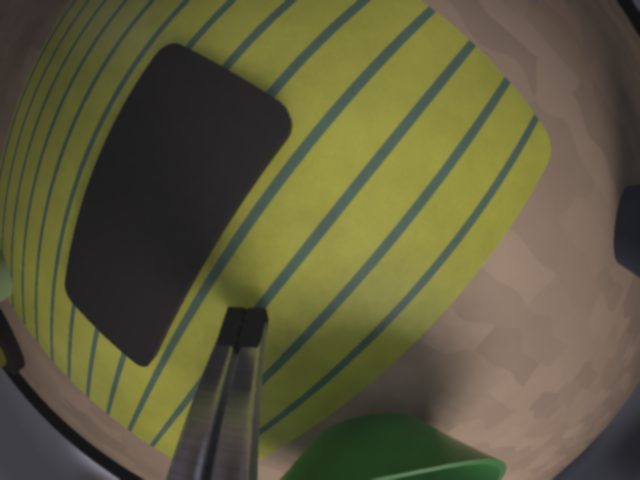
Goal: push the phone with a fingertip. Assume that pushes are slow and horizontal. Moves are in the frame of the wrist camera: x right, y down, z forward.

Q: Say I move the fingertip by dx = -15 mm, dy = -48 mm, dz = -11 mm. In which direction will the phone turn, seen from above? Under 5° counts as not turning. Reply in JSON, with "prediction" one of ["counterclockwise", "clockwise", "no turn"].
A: {"prediction": "counterclockwise"}
